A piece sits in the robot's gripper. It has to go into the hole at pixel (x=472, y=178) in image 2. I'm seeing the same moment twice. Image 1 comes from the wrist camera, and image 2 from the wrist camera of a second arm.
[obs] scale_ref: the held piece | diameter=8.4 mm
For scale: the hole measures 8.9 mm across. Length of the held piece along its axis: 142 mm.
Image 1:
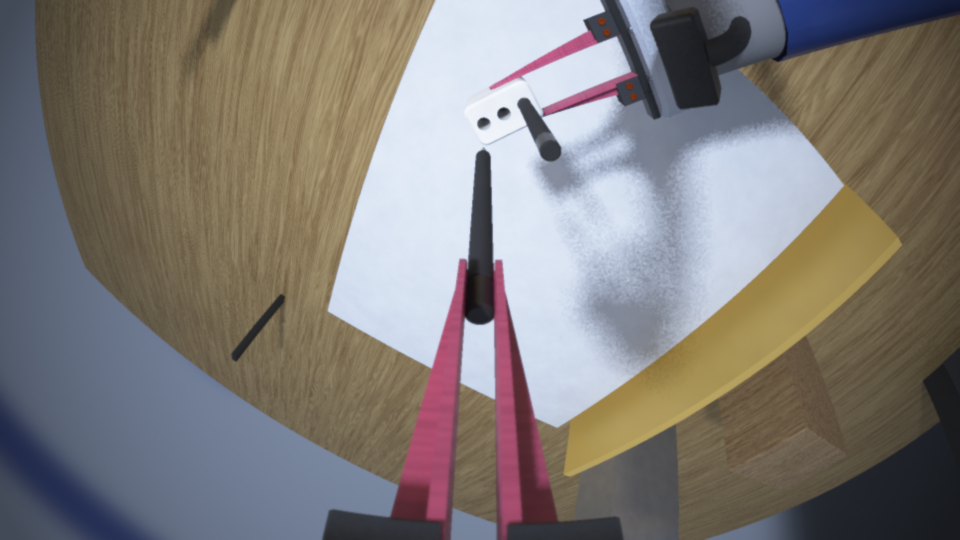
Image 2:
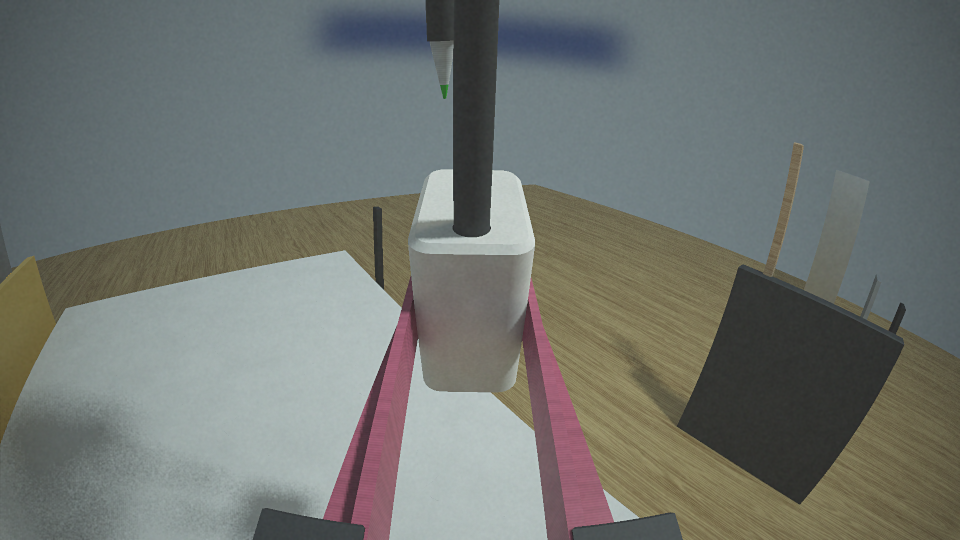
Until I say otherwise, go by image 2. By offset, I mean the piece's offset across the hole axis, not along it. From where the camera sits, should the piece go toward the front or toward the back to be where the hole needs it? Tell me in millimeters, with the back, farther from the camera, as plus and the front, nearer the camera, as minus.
-5 mm

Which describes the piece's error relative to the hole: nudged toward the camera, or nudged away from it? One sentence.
It's nudged away from the camera.

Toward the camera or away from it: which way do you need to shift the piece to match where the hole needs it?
Toward

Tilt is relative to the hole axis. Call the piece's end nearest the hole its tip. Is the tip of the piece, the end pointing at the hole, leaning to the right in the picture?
Yes

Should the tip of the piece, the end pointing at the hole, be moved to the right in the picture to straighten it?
No

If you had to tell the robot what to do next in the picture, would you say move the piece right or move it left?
I'd say move it right.

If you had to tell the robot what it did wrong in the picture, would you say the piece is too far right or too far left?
I'd say it's too far left.
